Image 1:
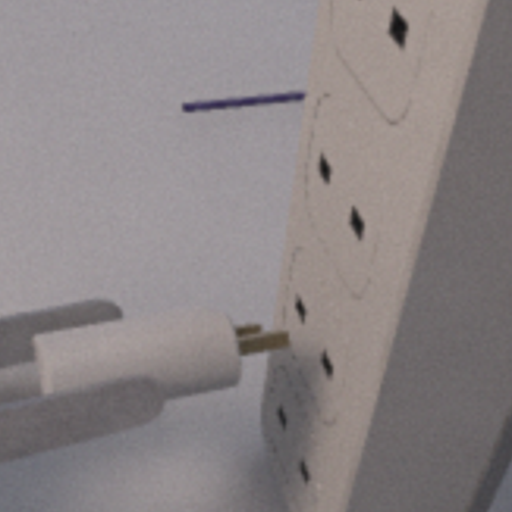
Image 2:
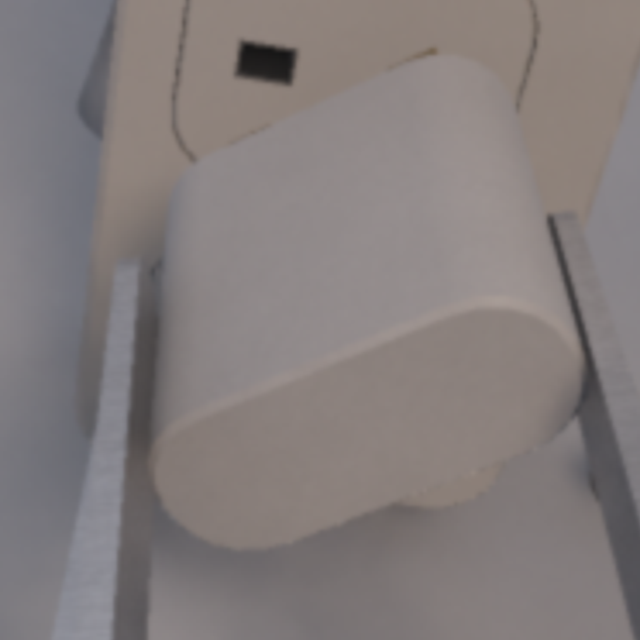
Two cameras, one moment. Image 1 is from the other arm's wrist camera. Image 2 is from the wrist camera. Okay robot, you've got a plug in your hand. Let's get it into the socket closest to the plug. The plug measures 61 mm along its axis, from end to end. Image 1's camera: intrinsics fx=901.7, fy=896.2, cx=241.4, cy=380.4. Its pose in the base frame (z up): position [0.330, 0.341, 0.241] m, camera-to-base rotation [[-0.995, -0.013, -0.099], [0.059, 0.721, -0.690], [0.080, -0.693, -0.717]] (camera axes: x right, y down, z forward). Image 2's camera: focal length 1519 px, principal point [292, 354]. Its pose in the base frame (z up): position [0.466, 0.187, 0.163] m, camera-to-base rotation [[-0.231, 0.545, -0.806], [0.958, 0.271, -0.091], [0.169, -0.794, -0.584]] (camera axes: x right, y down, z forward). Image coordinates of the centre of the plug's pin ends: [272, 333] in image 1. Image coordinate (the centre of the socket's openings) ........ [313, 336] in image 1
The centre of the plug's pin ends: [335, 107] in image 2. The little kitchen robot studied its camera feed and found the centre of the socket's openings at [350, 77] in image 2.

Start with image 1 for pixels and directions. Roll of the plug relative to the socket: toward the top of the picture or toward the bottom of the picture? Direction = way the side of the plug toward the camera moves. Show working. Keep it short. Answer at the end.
Across its tip, its midline runs from [271, 326] to [273, 340]
Matched to the socket, that would run from [273, 328] to [271, 339]
So it's rolled about 37° toward the top of the picture
So: Up
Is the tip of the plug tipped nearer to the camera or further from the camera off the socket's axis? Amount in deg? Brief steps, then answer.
If it were straight, the plug would be seen about 74° from end-on
It's seen about 73° from end-on
Its tail end leans 74 - 73 = 1° nearer to the camera, so its tip points further from the camera
So: 1° further
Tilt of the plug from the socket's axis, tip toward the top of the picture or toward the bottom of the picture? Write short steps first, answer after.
Tip at [272, 333]
50 mm back along its center line: [85, 369]
If it were straight, that would be at [83, 358]
The difference has a component of 10.6 px toward the bottom of the picture
At about 3.95 px/mm, that's 10.6 / 3.95 = 2.7 mm
Its tail end leans asin(2.7 / 50) = 3° that way, so its tip points toward the top of the picture
So: Up
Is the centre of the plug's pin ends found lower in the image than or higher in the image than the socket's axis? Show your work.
Tip at [272, 333], socket at [313, 336]
Gap along the axis ≈ 11.0 mm
Pushed straight in, it lands at [311, 328]
Its miss has a component of 8.1 px toward the top of the picture
Scale that way ≈ 3.71 px/mm
Offset = 8.1 / 3.71 = 2.2 mm
So: Higher
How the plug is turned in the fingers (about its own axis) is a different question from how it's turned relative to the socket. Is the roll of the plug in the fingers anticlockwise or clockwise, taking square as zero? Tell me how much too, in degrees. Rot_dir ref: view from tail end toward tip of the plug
21° anticlockwise
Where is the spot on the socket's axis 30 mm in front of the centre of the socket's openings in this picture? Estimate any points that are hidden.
[204, 351]
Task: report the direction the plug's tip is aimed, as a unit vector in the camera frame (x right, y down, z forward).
[0.95, -0.19, 0.25]
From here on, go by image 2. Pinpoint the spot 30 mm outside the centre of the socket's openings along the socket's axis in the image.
[353, 195]
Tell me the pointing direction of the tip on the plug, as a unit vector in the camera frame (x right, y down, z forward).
[-0.02, -0.62, 0.79]
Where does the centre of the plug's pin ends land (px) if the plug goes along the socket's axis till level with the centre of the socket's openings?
[335, 68]
